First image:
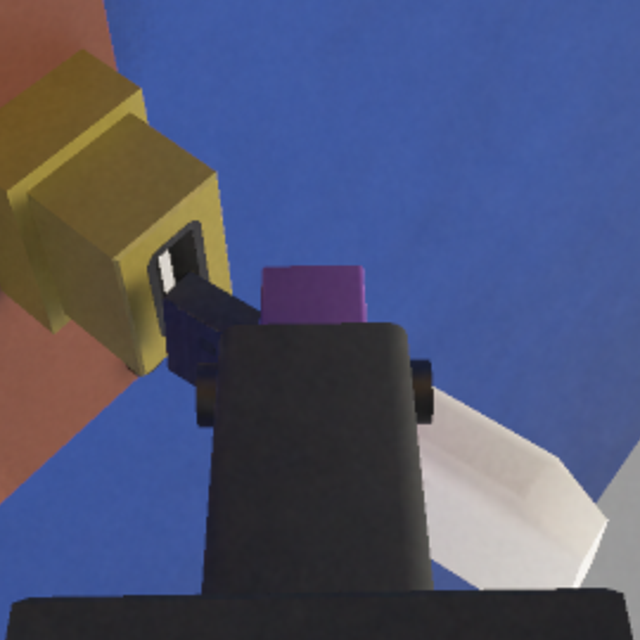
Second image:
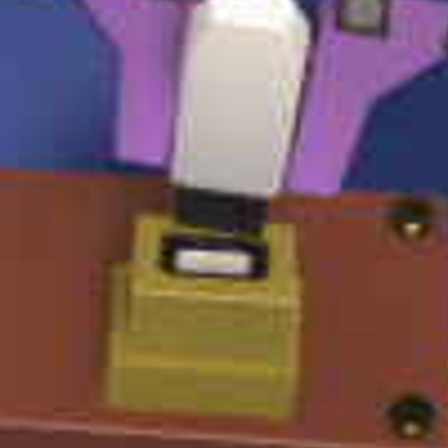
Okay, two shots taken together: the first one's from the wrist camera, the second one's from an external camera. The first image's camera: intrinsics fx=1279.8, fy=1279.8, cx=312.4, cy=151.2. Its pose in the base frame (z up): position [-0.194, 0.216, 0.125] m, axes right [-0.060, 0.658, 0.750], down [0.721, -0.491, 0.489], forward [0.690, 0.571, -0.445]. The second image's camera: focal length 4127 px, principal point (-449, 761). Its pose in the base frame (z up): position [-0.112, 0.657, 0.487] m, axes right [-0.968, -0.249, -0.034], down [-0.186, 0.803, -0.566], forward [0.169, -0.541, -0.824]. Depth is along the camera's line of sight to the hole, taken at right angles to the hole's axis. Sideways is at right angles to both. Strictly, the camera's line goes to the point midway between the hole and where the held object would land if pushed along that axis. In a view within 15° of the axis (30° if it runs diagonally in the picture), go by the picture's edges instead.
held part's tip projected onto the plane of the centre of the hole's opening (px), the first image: (153, 301)
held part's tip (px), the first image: (177, 320)
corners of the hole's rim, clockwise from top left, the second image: (167, 239), (262, 245), (261, 275), (166, 268)
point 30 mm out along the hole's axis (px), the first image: (406, 451)
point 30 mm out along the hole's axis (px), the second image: (236, 102)

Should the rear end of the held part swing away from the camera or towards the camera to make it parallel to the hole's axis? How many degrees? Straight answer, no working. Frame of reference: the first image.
towards, 3°

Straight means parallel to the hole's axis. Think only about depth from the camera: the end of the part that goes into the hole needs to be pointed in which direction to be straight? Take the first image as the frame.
Away from the camera
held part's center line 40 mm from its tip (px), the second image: (247, 35)
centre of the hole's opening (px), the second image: (214, 257)
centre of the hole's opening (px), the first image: (180, 280)

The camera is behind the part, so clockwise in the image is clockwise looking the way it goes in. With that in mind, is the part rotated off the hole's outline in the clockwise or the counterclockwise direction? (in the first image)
It's rotated off in the clockwise direction.

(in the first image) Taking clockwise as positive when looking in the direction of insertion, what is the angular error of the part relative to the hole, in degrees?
6°
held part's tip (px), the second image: (219, 219)
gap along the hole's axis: 3.5 mm
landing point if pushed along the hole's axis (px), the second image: (217, 236)
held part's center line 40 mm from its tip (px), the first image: (528, 531)
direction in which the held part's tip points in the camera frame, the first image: [-0.82, -0.42, 0.38]

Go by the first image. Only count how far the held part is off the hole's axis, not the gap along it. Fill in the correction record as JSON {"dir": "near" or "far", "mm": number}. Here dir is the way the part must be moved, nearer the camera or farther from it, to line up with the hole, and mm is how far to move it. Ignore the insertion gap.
{"dir": "far", "mm": 1.7}

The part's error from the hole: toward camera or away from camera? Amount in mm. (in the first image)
Toward camera, 1.7 mm.

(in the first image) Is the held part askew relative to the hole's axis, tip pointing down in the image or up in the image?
down

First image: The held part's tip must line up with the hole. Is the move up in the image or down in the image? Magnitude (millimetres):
up, 3.4 mm

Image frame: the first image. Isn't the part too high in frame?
No

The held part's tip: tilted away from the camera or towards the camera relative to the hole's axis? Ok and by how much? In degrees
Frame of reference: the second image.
away, 7°

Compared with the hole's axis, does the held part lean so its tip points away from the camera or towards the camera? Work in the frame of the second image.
away
